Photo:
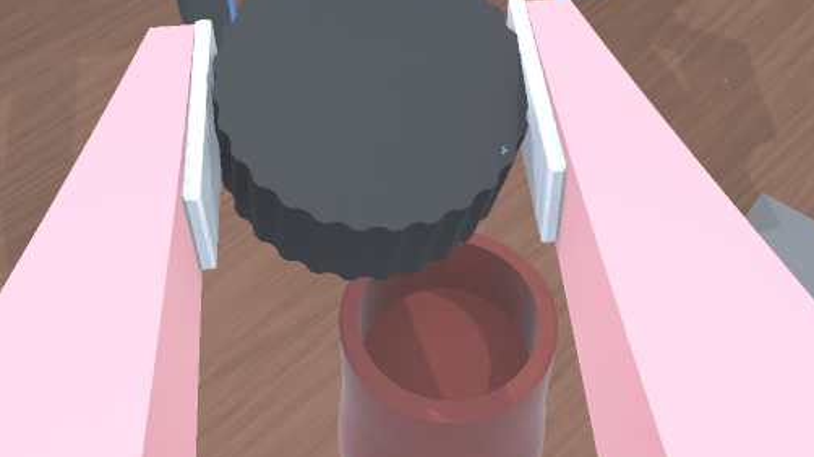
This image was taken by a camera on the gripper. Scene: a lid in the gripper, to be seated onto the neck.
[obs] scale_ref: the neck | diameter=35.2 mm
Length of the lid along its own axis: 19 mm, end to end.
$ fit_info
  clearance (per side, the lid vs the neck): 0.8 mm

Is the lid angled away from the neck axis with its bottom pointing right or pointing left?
Left
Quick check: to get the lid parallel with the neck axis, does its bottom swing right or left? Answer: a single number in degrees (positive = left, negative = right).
-6
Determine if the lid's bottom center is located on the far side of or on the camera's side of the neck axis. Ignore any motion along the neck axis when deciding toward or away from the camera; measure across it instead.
Far side
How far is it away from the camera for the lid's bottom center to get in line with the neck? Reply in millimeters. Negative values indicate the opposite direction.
-7.6
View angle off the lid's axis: 25°
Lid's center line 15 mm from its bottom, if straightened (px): (360, 69)
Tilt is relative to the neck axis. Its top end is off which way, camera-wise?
Toward the camera.
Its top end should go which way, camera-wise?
Away from the camera.
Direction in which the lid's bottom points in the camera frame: [-0.10, 0.49, 0.87]
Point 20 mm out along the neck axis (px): (453, 245)
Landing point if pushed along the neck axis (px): (367, 273)
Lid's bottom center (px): (362, 141)
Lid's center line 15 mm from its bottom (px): (371, 92)
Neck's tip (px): (448, 316)
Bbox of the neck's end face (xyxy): [343, 228, 554, 415]
